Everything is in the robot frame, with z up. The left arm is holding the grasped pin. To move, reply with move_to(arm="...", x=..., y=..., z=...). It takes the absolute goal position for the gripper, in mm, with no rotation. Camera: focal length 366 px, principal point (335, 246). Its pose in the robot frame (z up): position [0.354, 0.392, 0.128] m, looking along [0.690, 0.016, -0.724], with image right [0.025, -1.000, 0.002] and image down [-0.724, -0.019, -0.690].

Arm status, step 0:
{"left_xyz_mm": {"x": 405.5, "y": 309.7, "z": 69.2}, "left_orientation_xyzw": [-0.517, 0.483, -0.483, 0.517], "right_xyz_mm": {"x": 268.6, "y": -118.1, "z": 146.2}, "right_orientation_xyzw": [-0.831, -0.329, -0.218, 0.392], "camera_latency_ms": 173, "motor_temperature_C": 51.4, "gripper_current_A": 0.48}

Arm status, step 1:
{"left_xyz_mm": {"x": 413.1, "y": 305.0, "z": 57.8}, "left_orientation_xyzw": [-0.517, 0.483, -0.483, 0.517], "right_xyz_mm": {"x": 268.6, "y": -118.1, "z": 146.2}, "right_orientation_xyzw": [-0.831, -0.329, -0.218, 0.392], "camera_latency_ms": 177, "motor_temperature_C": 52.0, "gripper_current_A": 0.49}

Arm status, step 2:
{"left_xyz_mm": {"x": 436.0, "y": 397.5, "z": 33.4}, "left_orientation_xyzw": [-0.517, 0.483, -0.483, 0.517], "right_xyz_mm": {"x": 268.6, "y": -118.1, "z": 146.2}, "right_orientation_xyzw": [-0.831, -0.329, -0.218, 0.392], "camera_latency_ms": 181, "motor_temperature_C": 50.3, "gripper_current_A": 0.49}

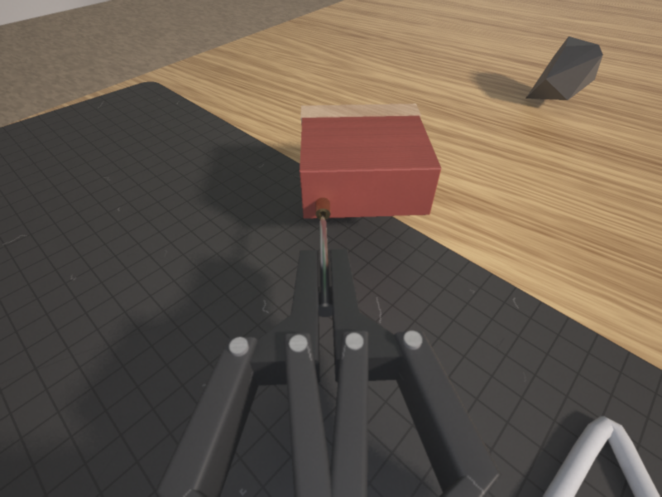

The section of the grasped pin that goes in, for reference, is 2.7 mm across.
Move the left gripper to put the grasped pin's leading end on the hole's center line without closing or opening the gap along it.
move_to(arm="left", x=436.0, y=397.3, z=33.4)
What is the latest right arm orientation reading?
[-0.831, -0.329, -0.218, 0.392]
